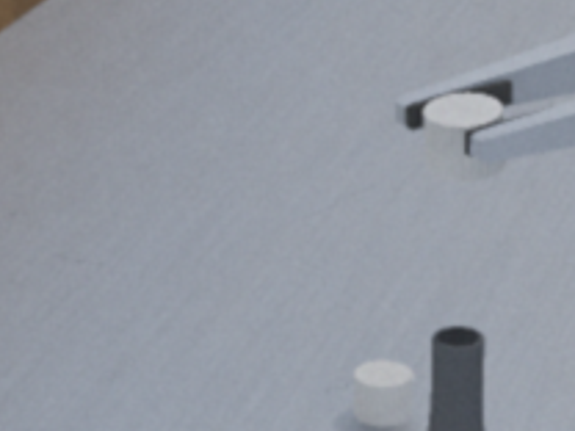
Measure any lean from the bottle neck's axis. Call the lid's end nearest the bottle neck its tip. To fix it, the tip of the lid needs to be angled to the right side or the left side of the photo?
It needs to be angled to the left side.

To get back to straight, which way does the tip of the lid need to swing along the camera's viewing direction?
Toward the camera

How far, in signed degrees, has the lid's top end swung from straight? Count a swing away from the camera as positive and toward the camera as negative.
-5°

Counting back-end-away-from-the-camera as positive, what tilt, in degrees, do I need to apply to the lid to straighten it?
5 degrees
